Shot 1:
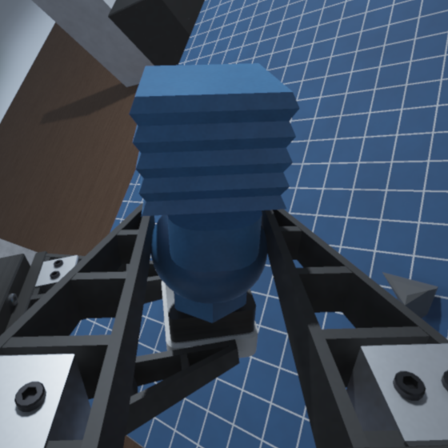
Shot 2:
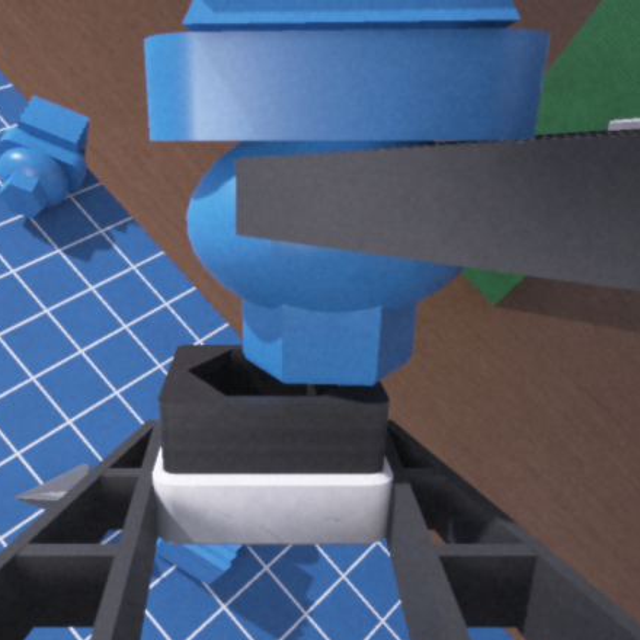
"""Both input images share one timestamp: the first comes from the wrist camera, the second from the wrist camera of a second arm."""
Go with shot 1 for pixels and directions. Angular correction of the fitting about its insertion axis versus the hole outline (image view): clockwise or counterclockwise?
counterclockwise
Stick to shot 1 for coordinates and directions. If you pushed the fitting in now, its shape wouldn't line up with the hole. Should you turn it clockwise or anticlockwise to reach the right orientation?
Turn it anticlockwise.
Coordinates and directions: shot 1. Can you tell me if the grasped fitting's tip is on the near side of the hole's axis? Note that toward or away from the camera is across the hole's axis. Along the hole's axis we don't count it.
yes
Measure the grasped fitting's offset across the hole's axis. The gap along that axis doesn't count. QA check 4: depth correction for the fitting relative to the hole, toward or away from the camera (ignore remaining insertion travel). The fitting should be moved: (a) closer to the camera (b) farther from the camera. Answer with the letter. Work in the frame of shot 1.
b
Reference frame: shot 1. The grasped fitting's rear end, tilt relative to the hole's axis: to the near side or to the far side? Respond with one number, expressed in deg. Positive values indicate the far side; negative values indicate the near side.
0.0
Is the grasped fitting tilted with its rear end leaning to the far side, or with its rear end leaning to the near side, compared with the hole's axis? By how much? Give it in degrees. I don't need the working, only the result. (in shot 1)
0.0°
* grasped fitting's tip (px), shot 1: [208, 293]
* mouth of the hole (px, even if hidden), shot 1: [205, 280]
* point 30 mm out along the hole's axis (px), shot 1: [205, 213]
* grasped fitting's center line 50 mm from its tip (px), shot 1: [208, 164]
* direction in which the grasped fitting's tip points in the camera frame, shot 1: [0.01, 0.85, 0.53]
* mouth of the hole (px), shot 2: [271, 370]
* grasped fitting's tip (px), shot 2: [326, 360]
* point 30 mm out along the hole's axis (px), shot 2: [273, 178]
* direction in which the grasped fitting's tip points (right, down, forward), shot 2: [0.00, 0.92, 0.40]
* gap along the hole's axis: 1.8 mm
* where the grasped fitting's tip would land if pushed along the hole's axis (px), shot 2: [325, 371]
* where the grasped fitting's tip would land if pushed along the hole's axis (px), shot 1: [208, 297]
